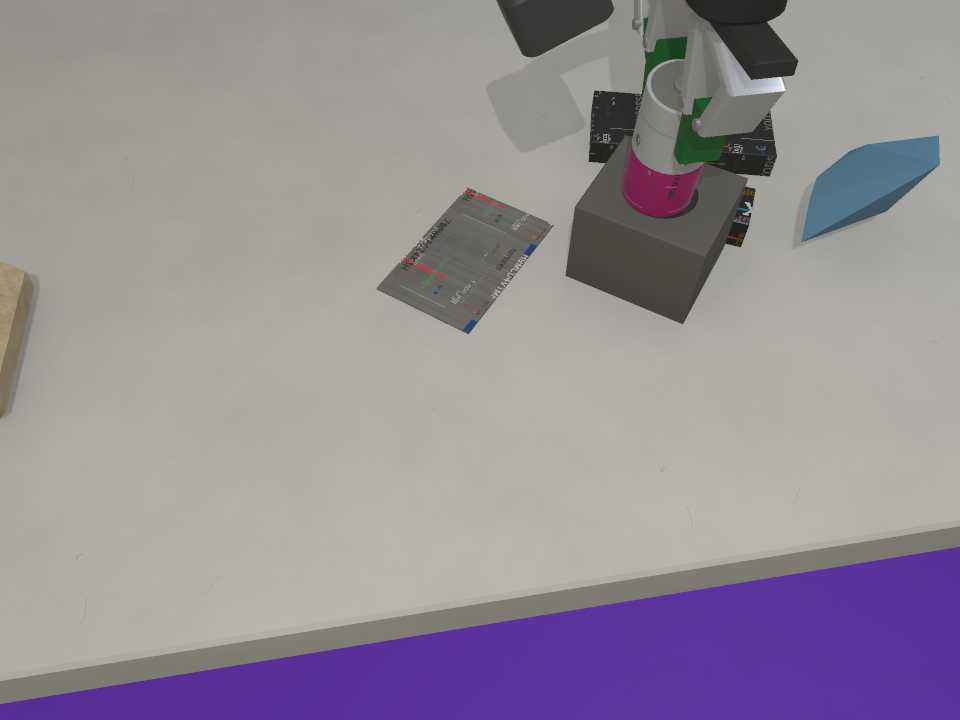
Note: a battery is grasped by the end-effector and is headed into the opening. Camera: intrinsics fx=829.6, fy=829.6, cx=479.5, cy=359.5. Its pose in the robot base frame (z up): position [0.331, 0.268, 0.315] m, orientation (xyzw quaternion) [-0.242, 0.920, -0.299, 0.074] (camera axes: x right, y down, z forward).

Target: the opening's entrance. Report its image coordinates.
(660, 191)
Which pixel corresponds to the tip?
(656, 189)
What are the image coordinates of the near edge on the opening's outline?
(654, 217)
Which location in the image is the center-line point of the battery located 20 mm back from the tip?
(665, 158)
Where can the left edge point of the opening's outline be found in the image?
(622, 184)
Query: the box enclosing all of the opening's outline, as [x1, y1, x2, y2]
[622, 166, 698, 218]
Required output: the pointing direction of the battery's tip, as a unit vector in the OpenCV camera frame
[-0.02, 0.50, 0.87]
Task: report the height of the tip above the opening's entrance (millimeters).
1.7
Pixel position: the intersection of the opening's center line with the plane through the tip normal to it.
(660, 188)
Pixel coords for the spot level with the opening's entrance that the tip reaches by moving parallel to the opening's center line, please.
(655, 192)
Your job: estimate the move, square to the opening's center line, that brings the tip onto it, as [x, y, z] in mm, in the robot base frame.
[-1.7, -1.3, 0.0]
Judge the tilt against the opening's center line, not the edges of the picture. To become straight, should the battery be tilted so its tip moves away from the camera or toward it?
It should be tilted so its tip moves toward the camera.
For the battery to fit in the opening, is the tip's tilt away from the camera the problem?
Yes
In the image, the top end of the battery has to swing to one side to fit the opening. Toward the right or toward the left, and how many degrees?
Toward the left, 2°
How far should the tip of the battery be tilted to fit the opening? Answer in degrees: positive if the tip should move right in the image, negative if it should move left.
+2°
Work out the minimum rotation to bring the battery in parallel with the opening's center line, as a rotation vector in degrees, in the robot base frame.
[5, 4, 0]
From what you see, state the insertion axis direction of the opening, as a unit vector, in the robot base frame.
[0.00, 0.00, -1.00]
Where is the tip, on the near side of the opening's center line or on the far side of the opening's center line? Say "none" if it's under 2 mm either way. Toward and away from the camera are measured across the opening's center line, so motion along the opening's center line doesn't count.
none
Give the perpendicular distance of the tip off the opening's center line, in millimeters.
2.1
